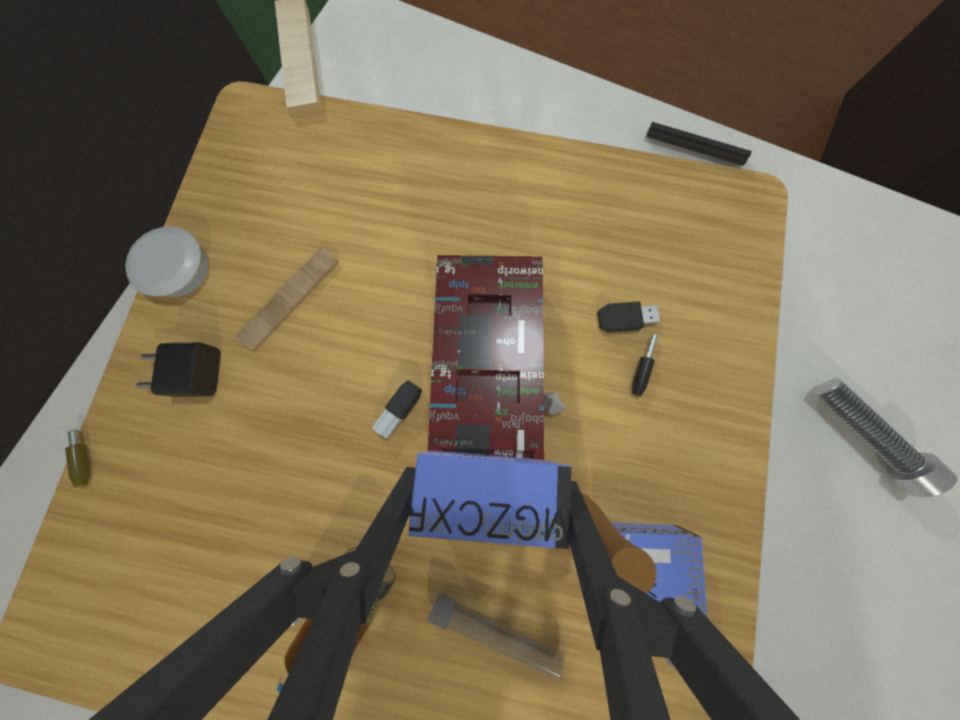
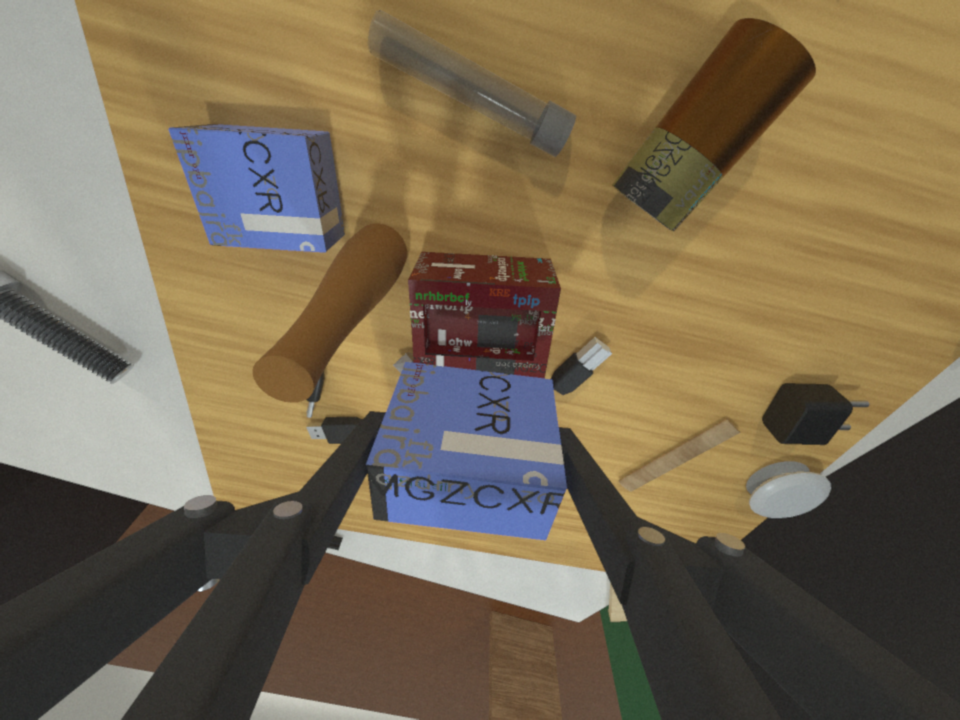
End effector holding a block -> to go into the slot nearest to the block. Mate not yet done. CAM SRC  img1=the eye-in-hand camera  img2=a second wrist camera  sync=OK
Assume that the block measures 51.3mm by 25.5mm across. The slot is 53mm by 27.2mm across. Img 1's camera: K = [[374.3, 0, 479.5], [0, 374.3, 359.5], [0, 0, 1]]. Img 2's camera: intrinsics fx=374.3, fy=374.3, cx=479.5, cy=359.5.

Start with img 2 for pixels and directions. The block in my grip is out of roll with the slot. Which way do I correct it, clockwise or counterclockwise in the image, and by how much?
Counterclockwise, by 3°.

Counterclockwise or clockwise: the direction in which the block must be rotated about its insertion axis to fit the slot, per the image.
counterclockwise

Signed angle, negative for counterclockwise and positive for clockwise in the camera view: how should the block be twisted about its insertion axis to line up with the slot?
-3°

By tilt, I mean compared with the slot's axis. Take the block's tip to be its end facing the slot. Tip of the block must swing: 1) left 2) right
1

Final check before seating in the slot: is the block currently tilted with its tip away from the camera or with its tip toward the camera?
It is tilted with its tip 2° toward the camera.
